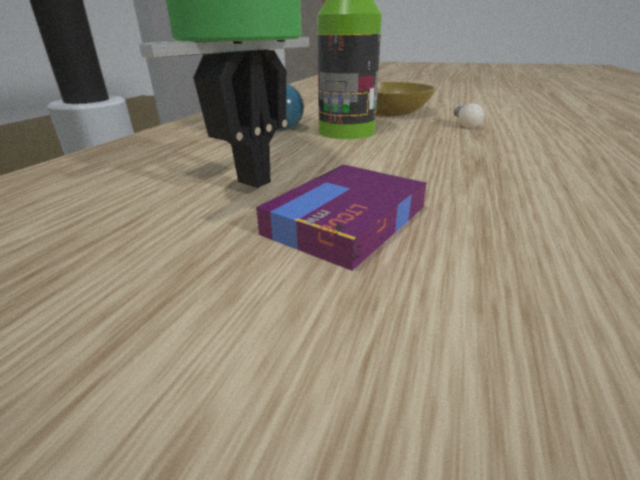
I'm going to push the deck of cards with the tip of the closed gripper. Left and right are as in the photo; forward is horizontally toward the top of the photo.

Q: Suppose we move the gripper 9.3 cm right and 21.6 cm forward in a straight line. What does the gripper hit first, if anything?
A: The bottle
